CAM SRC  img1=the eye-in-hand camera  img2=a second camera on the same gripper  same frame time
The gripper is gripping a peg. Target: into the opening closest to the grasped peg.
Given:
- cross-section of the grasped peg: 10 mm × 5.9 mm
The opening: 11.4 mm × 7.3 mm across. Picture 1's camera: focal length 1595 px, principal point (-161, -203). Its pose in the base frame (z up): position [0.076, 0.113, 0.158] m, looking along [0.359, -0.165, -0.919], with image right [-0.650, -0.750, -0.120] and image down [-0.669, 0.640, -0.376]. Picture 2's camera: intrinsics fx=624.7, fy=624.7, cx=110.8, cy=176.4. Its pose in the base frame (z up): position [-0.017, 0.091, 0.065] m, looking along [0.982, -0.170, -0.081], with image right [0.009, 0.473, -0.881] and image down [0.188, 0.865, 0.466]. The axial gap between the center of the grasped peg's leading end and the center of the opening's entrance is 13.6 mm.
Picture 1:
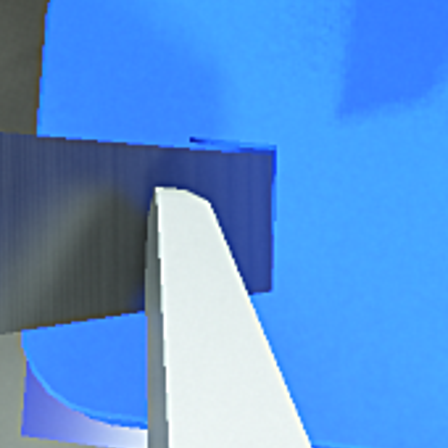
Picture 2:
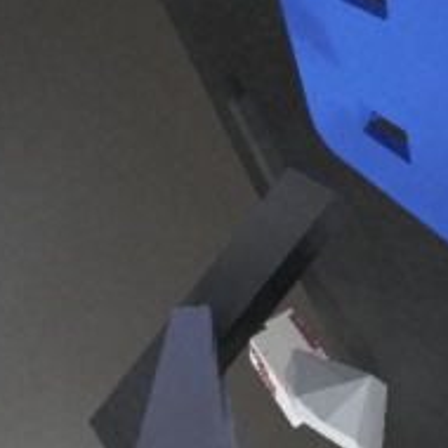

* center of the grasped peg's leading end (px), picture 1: (234, 220)
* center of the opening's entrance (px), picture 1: (230, 208)
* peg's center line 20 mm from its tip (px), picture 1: (141, 223)
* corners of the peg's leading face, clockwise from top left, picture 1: (197, 152), (272, 155), (274, 291), (197, 284)
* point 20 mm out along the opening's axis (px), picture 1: (235, 167)
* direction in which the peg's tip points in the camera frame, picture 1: [0.52, 0.21, 0.83]
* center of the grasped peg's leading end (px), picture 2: (321, 186)
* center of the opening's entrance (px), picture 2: (383, 131)
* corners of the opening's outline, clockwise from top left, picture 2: (356, 99), (406, 132), (411, 166), (362, 131)
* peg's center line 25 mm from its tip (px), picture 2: (221, 313)
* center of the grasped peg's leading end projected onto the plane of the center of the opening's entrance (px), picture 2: (396, 139)
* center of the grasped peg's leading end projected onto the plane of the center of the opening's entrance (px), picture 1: (231, 243)
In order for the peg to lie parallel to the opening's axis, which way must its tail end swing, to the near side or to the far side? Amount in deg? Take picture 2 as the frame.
near side, 7.5 deg
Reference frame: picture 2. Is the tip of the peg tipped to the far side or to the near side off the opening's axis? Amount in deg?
near side, 7.5 deg
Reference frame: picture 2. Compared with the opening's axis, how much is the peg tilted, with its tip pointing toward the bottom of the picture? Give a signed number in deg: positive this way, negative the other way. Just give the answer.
-19.6
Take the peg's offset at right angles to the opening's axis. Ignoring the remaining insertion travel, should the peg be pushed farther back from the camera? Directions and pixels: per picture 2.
Yes.
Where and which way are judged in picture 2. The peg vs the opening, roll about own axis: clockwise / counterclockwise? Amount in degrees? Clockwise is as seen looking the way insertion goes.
counterclockwise, 1.3 deg
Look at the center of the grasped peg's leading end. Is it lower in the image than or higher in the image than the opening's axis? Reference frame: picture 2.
lower
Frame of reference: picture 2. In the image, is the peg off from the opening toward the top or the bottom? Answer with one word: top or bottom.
bottom
